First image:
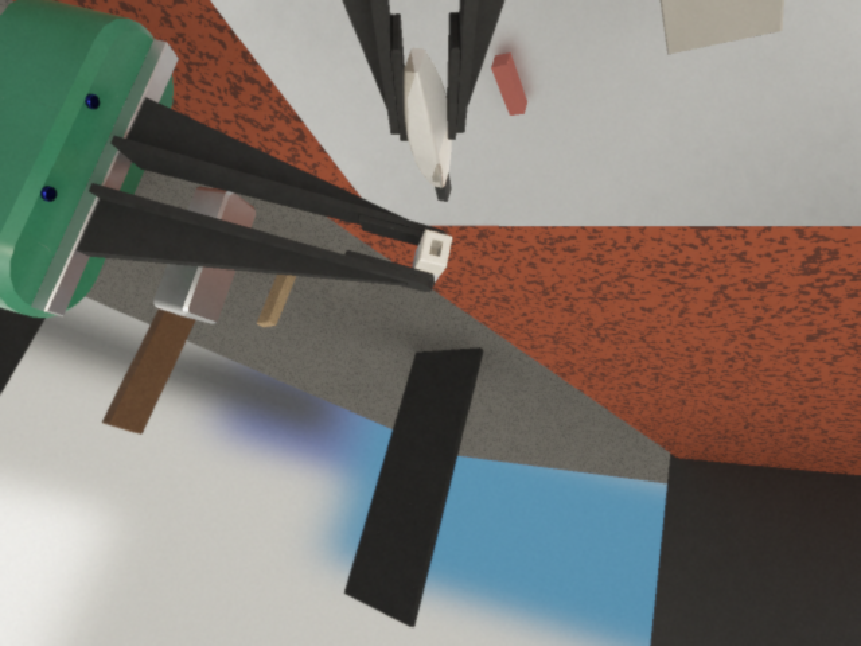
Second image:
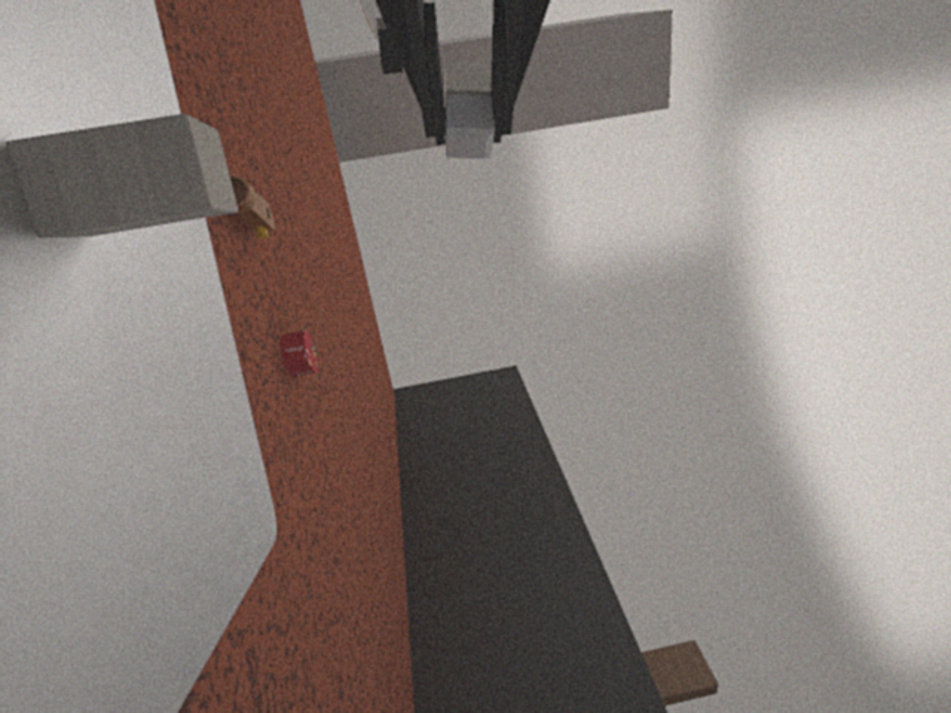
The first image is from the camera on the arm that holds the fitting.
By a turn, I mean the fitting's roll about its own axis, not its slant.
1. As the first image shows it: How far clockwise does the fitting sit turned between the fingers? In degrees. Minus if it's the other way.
17
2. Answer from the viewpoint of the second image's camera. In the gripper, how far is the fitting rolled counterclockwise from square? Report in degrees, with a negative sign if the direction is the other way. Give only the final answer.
17
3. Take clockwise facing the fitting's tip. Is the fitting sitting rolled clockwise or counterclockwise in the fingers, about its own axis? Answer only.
Counterclockwise
